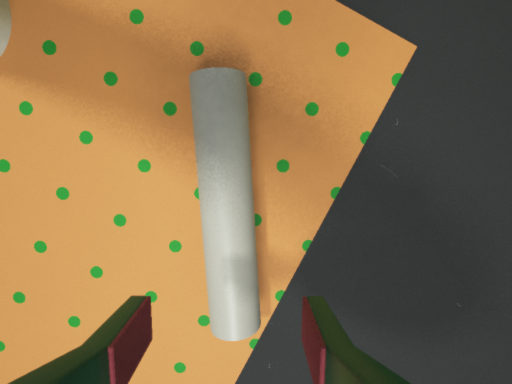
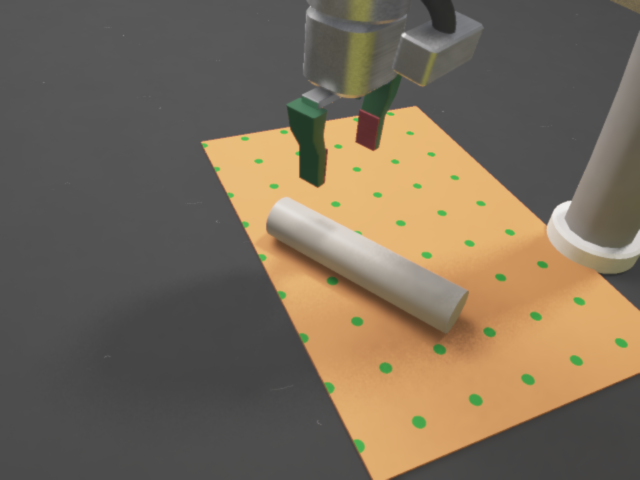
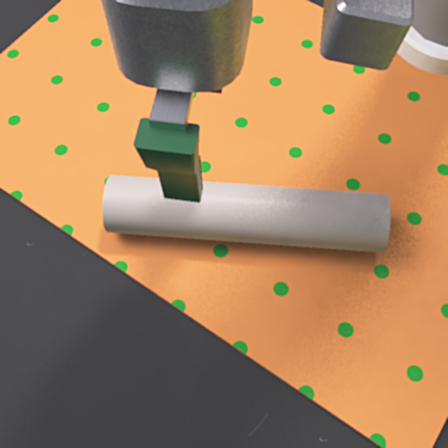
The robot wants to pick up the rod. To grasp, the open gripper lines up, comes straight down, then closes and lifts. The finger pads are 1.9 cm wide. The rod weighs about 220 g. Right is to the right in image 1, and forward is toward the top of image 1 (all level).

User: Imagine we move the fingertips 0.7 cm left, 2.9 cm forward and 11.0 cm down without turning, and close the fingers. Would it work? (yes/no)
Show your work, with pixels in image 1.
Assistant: Open fingertips: (191, 203) and (268, 204)
Their height above the table: 0.6 cm
Way in: clear.
The fingers overlap it by 3.4 cm from their tips.
Width at the pads: 4.0 cm
Once gripped, the pads press on it head-on.
Weight: about 220 g
Center of mass: (227, 207), 0.1 cm horizontally from the middle of where it's gripped
The pads can hold that.
Answer: yes
